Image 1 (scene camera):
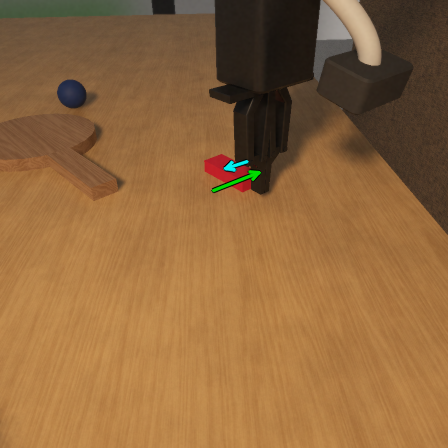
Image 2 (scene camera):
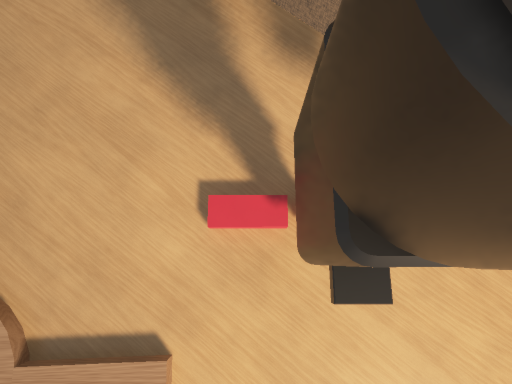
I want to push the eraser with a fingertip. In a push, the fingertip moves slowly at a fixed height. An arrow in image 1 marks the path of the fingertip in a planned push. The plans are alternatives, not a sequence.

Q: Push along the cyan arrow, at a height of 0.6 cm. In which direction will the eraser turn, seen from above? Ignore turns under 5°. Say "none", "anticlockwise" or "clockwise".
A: anticlockwise

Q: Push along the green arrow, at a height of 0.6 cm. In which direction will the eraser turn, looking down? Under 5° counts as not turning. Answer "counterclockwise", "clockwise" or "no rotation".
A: counterclockwise

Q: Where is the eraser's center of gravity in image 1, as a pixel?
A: [231, 172]
